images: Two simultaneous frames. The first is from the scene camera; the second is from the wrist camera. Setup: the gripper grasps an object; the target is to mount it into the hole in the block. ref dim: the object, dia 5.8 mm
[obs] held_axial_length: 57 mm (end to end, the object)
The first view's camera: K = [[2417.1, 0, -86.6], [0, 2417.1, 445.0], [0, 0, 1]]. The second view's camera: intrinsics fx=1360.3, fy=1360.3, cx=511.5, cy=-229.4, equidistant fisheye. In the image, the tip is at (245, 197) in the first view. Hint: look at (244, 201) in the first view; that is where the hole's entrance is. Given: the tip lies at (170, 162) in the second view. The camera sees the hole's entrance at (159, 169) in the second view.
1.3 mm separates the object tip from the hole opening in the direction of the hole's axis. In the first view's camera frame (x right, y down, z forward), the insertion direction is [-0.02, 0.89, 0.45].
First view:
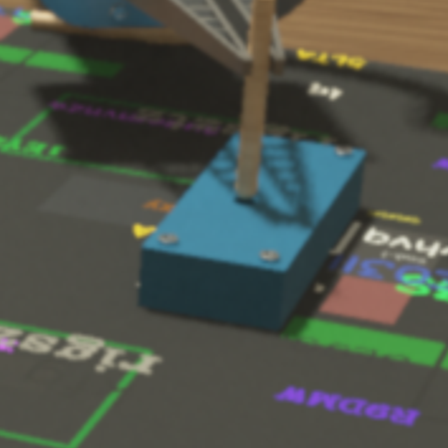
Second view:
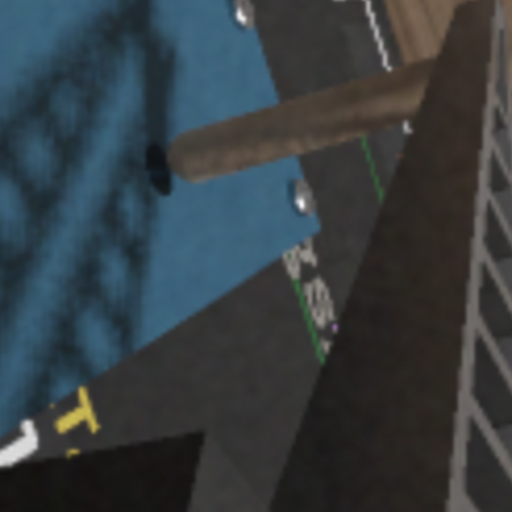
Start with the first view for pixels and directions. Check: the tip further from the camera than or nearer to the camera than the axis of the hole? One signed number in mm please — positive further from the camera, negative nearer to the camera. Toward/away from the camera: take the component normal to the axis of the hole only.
-0.7
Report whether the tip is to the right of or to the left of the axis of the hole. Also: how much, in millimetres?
right, 0.2 mm
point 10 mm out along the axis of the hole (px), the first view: (247, 166)
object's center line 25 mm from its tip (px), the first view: (253, 109)
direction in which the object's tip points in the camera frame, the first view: [-0.02, 0.89, 0.45]
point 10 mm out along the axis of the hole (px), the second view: (238, 147)
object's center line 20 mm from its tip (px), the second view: (334, 115)
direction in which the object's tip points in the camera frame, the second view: [-0.94, 0.33, 0.12]
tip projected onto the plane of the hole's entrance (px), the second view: (160, 165)
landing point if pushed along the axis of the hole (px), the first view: (245, 202)
